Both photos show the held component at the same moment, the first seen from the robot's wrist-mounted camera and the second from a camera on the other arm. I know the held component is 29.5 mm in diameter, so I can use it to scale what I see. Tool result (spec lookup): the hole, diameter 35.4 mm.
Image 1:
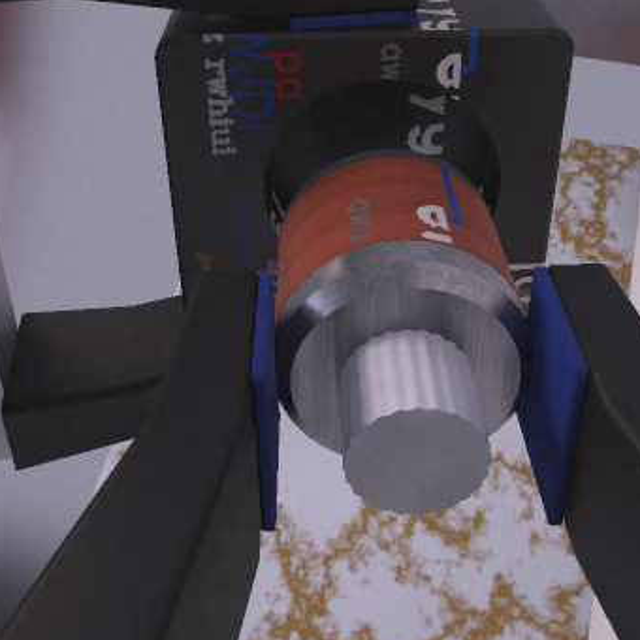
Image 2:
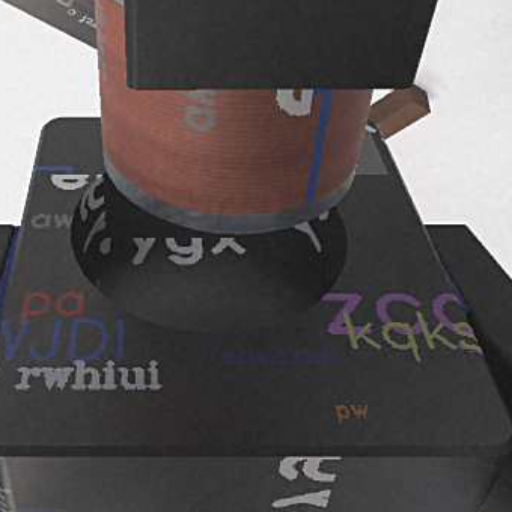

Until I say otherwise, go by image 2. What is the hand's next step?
It's lined up and straight, so slide it straight in.
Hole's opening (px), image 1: [382, 189]
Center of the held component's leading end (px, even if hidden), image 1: [384, 236]
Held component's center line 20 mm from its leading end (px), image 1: [397, 324]
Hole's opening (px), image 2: [207, 224]
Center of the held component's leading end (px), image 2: [226, 162]
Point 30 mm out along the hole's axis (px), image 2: [221, 9]
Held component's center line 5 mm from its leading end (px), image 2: [229, 127]
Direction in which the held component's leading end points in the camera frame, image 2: [0.00, 0.80, 0.60]
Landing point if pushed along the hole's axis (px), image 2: [221, 226]
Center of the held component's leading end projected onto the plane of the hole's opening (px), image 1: [379, 200]

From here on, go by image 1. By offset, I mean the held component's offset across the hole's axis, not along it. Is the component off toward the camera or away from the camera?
away from the camera

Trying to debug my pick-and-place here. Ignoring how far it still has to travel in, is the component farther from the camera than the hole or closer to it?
Farther
